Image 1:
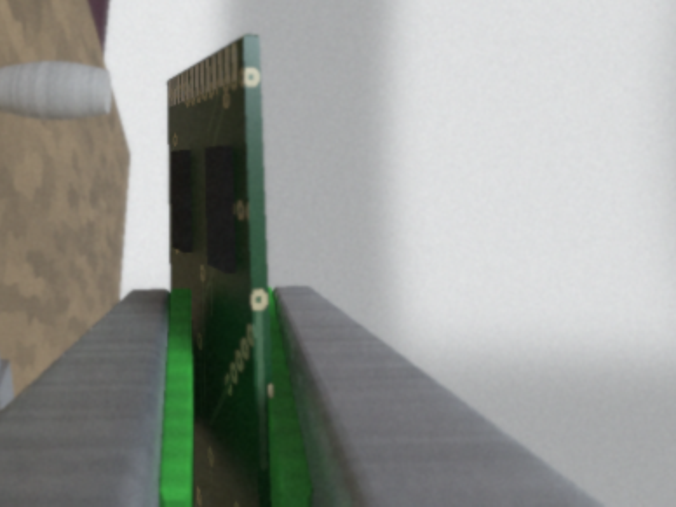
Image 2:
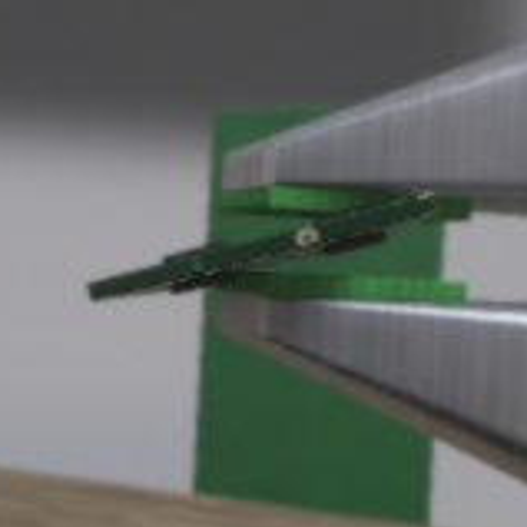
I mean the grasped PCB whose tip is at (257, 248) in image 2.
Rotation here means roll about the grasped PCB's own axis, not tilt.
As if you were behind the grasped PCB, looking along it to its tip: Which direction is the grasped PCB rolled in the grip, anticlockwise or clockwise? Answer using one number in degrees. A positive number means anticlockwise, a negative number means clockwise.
-17
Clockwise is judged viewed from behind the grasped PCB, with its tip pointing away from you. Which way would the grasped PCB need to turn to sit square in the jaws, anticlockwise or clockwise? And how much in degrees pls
Anticlockwise, 17°
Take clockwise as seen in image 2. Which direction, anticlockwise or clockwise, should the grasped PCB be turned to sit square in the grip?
Clockwise
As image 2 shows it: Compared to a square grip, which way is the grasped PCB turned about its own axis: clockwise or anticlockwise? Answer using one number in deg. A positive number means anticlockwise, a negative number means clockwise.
17
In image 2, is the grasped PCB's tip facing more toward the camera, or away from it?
Toward
